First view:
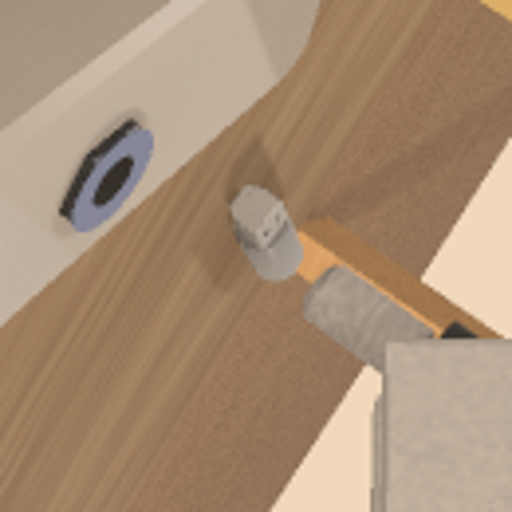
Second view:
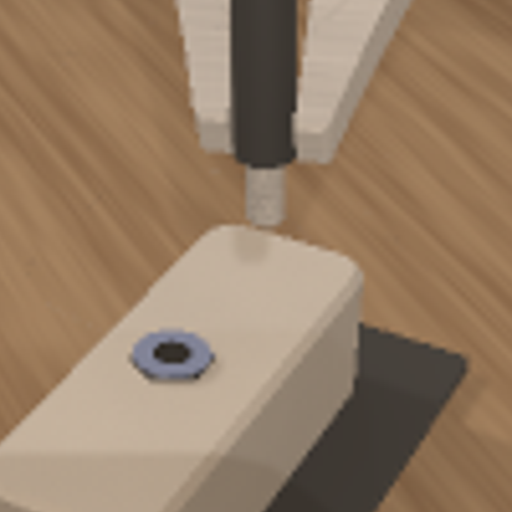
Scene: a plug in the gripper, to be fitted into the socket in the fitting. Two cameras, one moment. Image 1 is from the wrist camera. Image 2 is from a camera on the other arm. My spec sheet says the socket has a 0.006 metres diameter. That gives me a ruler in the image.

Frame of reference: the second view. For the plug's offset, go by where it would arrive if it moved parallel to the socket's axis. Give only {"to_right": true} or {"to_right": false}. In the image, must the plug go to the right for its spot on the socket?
{"to_right": false}

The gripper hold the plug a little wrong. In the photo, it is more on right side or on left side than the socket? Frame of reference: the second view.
Right side

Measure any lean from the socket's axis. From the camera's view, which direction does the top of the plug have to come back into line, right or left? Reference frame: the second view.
Right

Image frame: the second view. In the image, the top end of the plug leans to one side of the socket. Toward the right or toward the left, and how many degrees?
Toward the left, 3°

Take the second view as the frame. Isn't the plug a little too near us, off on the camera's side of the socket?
Yes

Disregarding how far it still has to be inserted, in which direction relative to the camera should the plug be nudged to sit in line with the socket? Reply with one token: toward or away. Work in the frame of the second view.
away
